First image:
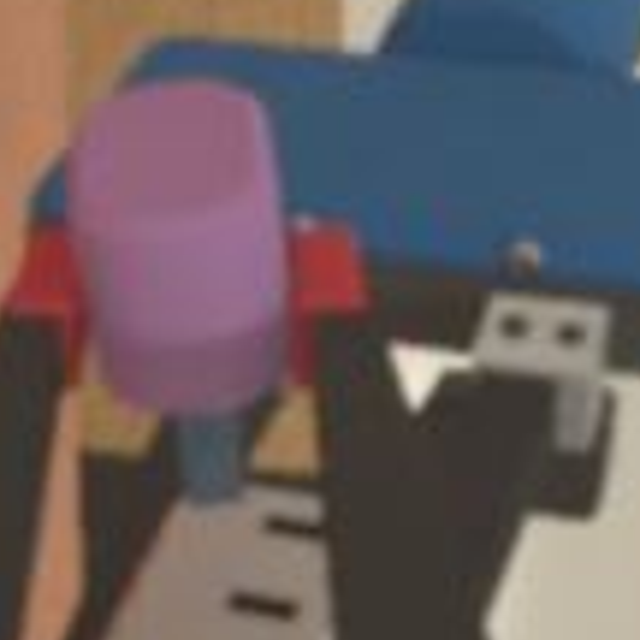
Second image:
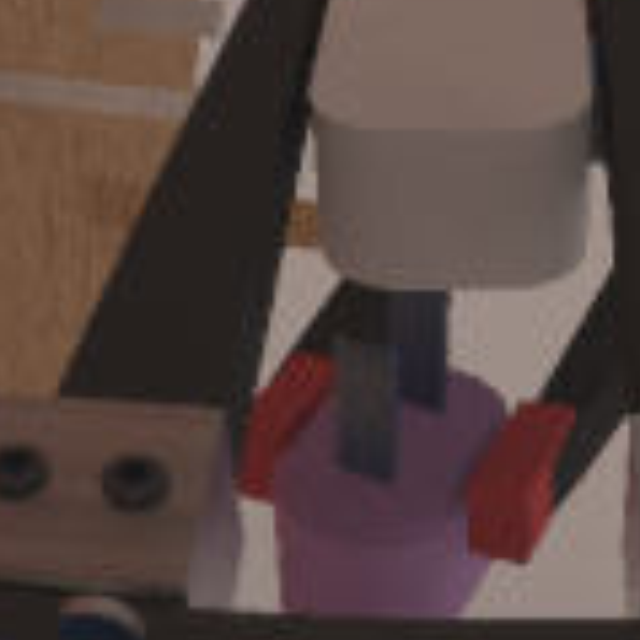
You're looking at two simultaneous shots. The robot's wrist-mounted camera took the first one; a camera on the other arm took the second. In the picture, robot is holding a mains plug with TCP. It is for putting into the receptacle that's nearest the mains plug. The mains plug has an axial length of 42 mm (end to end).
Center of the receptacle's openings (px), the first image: (280, 566)
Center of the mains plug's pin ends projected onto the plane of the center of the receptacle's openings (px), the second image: (391, 253)
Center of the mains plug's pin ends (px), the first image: (215, 467)
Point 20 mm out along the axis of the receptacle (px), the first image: (269, 432)
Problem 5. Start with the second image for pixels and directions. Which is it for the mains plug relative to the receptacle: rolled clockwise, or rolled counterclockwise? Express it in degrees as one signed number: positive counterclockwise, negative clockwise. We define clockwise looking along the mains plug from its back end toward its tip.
+22.5
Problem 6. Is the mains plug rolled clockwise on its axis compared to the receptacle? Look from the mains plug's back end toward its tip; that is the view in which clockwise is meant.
No
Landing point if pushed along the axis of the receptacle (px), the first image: (220, 515)
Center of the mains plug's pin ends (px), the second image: (394, 310)
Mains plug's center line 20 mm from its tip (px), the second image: (393, 446)
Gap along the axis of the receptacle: 7.6 mm
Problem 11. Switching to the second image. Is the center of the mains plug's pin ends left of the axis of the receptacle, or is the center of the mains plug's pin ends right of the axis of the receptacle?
Left
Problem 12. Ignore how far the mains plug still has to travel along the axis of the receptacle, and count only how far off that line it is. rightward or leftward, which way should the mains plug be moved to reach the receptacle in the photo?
rightward
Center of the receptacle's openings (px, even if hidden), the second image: (484, 217)
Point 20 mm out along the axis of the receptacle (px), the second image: (486, 358)
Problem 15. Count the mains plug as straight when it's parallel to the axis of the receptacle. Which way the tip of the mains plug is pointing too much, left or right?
It points too much to the right.
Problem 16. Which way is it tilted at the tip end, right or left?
right
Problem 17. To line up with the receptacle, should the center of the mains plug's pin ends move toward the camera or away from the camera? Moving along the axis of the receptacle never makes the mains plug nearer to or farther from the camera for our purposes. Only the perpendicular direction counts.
Away
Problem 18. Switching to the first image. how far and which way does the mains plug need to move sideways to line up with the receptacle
6.3 mm right
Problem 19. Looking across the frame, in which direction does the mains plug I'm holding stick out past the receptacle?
To the left.
